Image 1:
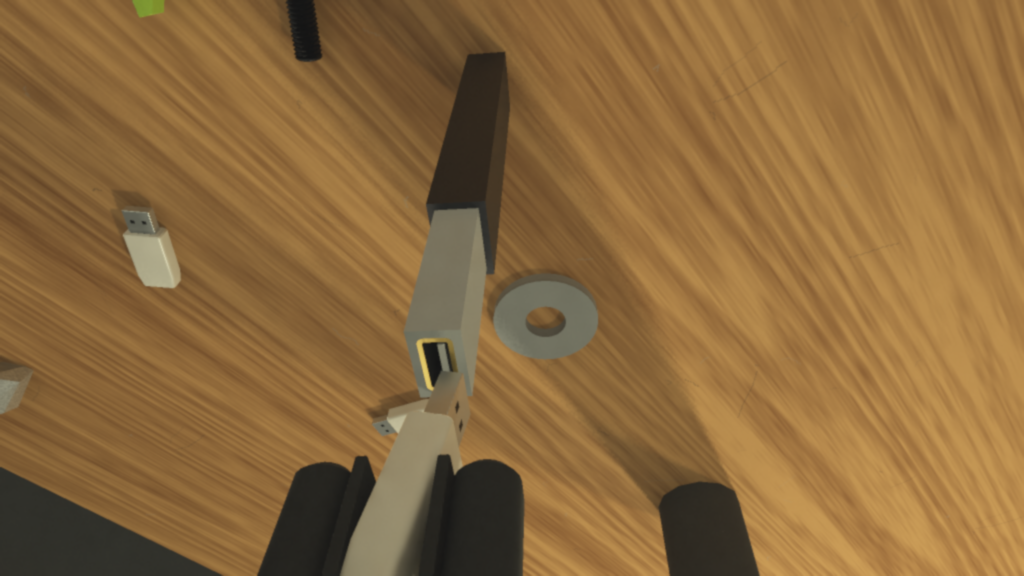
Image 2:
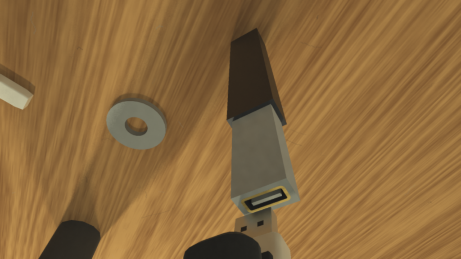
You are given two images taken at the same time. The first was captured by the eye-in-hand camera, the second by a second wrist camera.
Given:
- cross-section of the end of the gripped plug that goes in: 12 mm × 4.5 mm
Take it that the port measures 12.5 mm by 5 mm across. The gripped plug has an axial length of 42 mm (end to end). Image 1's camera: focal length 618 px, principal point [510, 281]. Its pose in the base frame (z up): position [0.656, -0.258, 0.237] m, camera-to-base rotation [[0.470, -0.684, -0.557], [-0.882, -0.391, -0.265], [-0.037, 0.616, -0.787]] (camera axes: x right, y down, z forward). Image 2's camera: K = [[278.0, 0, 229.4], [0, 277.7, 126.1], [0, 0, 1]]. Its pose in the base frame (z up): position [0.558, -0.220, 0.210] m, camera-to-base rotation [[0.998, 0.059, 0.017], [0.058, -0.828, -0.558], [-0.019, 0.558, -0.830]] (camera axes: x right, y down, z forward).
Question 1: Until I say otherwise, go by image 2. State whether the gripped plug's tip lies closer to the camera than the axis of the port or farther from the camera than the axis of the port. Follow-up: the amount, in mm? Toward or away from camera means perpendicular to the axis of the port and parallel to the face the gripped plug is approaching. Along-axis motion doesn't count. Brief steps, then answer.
Image 2: tip at [256, 217], port at [265, 199]
Image 1: tip at [456, 392], port at [439, 365]
Let g be the gap along the axis, d the offset away from image 2's camera, and s the offset to the right in image 2
s ≈ -3.4 mm
In image 2 it looks 5.0 mm out along the axis: 0.75 g + 0.66 d + 0.02 s = 5.0
In image 1 it looks 4.2 mm across the axis (right is positive): 0.99 d + 0.12 s = 4.2
Solving: g = 2.7 mm, d = 4.7 mm
So: farther, 4.7 mm
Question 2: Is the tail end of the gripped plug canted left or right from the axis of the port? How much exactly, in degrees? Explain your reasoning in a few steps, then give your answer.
Tip at [256, 217]
10 mm back along its center line: [255, 243]
If it were straight, that would be at [258, 247]
The difference has a component of 2.5 px left
At about 3.67 px/mm, that's 2.5 / 3.67 = 0.7 mm
Its tail end leans asin(0.7 / 10) = 4° that way, so its tip points right
So: left, 4°
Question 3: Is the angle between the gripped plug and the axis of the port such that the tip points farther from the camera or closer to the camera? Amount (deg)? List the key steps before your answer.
If it were straight, the gripped plug would be seen about 52° from end-on
It's seen about 42° from end-on
Its tail end leans 52 - 42 = 10° closer to the camera, so its tip points farther from the camera
So: farther, 10°
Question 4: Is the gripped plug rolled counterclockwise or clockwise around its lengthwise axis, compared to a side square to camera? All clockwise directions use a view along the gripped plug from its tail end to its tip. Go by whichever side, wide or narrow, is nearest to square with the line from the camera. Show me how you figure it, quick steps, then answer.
Across its tip, its midline runs from [238, 223] to [274, 211]
Square to the camera, that would run from [236, 216] to [275, 218]
So it's rolled about 28° counterclockwise
So: counterclockwise
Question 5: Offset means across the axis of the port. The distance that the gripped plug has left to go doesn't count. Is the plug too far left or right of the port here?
left
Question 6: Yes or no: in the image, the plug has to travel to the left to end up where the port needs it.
No
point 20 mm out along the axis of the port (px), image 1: [424, 450]
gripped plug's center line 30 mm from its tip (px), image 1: [401, 533]
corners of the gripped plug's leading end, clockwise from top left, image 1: [440, 369], [463, 372], [471, 413], [449, 411]
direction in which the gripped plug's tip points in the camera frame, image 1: [0.22, -0.61, 0.76]
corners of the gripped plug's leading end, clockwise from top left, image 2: [235, 218], [270, 206], [277, 216], [241, 228]
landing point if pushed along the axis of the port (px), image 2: [255, 210]
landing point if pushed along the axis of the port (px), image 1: [457, 382]
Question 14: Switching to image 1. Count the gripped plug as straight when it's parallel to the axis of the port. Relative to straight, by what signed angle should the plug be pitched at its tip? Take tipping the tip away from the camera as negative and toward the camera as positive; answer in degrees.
-3°
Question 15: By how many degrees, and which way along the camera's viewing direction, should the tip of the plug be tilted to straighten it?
3° away from the camera
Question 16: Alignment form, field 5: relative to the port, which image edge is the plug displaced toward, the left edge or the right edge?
Right edge
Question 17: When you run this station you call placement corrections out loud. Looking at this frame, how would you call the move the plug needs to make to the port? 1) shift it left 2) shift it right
1
